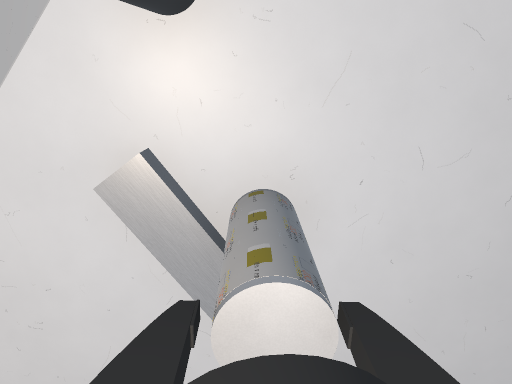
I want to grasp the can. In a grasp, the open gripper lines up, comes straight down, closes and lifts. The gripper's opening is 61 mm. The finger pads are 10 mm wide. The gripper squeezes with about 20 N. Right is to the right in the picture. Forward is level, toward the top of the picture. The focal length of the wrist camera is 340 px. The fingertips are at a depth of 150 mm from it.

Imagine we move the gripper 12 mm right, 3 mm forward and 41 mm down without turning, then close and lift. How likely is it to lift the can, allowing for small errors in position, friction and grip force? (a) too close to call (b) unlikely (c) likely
b

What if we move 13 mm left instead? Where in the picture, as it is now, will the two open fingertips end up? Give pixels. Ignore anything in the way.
(169, 309) and (307, 311)

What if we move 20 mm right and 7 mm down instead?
(245, 299) and (376, 300)
